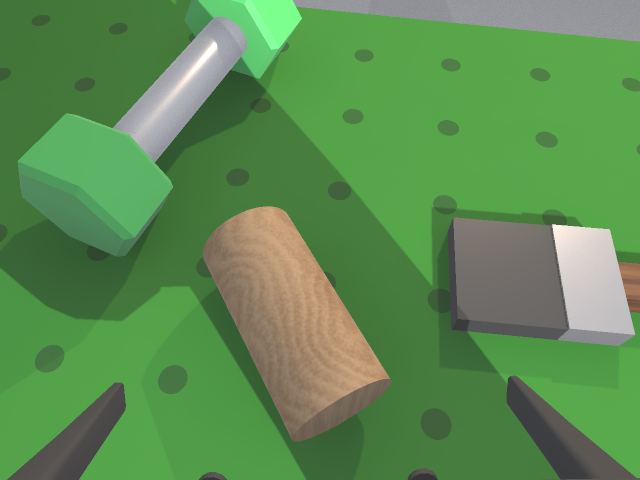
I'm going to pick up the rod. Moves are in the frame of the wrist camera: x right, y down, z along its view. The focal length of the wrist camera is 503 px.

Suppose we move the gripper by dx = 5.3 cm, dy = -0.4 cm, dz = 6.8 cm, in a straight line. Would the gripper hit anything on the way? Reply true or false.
true

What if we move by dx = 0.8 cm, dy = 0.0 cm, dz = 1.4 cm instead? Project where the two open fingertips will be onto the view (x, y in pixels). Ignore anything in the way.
[170, 380] and [516, 374]

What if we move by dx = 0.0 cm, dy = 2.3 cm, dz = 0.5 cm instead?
[131, 474] and [500, 467]

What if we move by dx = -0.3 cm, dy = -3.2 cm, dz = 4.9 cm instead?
[169, 265] and [449, 261]

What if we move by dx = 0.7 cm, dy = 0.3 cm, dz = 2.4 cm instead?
[177, 382] and [500, 376]

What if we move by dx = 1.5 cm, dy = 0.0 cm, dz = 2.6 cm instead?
[205, 370] and [525, 364]
